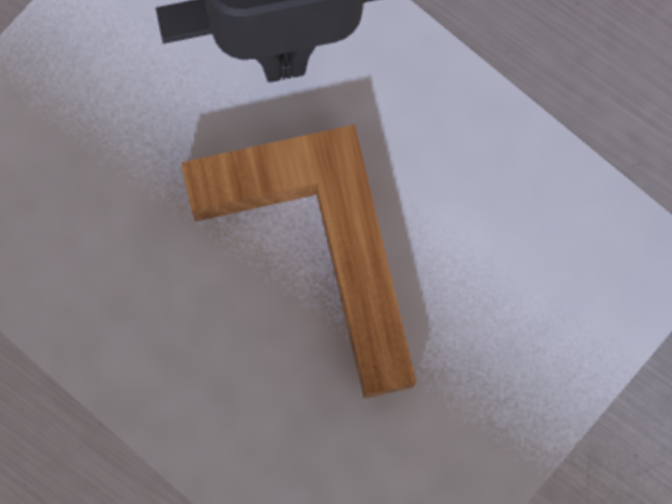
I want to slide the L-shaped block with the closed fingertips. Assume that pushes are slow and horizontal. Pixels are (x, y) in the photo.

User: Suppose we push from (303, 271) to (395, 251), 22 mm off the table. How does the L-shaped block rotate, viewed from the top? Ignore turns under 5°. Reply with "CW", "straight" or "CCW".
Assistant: CCW
